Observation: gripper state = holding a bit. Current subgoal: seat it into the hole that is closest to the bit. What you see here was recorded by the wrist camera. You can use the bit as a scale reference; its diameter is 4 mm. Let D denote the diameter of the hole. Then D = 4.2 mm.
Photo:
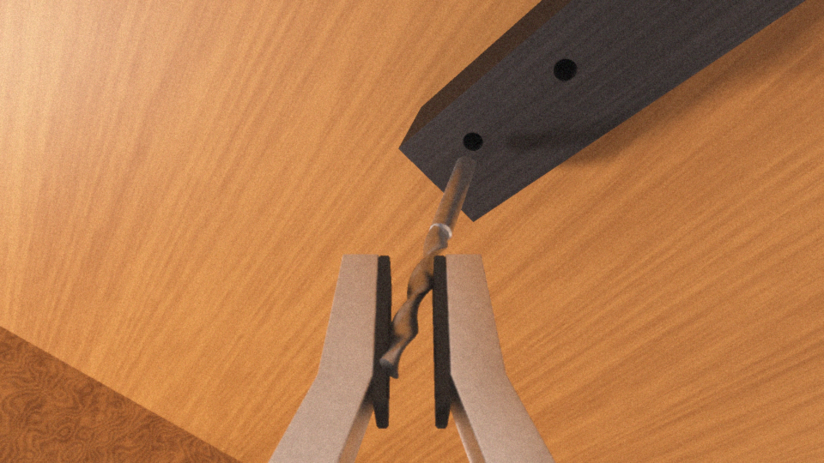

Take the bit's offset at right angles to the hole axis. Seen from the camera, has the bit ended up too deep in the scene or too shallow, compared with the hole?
Too deep
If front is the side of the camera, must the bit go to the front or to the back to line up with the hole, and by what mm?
To the front, 1.7 mm.
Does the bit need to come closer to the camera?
Yes.
